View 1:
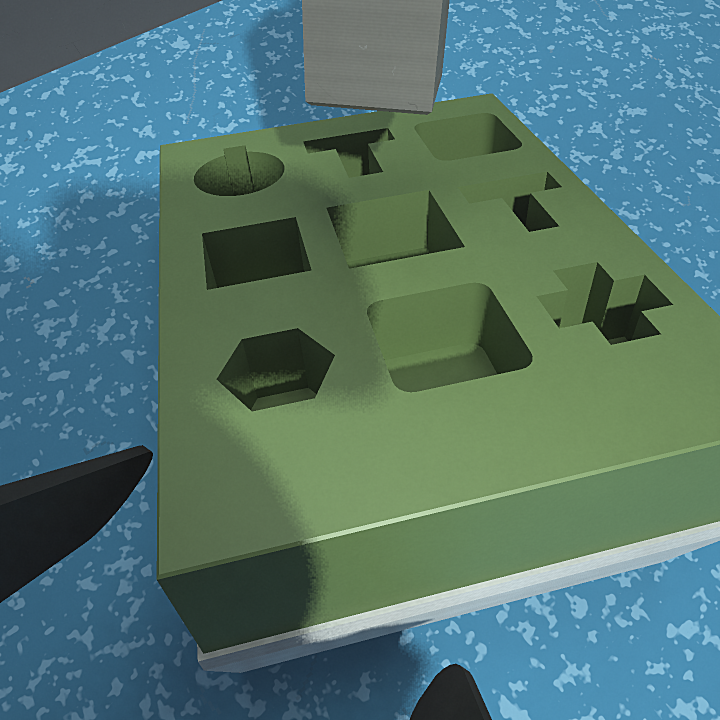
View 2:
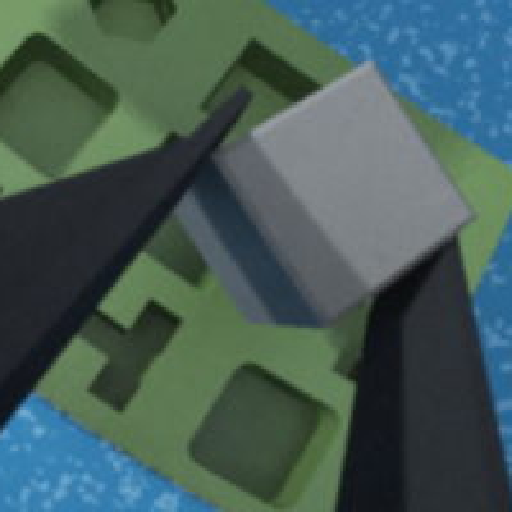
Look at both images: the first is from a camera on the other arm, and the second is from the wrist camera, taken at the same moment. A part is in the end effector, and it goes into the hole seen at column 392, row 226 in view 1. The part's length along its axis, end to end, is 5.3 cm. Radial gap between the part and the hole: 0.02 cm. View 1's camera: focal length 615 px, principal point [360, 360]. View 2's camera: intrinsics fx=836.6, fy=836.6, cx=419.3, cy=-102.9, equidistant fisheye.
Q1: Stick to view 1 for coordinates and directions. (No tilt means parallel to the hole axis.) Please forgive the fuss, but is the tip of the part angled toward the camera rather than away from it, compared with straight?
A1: Yes

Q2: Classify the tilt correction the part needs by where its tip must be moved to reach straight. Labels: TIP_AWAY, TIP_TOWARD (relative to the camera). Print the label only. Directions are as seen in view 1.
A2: TIP_AWAY

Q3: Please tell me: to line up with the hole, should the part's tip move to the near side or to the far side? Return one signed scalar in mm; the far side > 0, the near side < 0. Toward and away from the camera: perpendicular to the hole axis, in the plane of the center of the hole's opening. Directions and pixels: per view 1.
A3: -13.4

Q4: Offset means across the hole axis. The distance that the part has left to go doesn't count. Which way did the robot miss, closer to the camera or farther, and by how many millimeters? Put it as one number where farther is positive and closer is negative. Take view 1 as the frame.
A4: +13.4 mm

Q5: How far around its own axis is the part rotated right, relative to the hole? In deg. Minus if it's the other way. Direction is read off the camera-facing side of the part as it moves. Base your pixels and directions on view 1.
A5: -23

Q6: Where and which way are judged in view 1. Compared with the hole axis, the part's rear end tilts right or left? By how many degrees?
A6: 5° right

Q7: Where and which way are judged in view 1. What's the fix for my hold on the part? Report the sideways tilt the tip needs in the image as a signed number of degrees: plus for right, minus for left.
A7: 5°

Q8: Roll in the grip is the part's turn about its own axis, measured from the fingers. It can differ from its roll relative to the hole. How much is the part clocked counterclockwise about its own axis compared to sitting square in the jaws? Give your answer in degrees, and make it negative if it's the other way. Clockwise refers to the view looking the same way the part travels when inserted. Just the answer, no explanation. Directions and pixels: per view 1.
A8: -23
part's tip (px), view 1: [377, 92]
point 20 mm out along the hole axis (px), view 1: [389, 146]
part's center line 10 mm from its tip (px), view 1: [379, 43]
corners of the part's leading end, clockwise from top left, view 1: [335, 72], [437, 80], [427, 114], [311, 105]
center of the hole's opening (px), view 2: [188, 211]
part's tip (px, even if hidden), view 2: [264, 226]
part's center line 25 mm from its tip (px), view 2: [297, 212]
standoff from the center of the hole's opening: 26.4 mm
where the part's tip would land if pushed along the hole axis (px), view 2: [238, 250]
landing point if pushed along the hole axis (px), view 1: [381, 197]

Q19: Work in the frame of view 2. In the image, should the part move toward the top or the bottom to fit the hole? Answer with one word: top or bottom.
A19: top
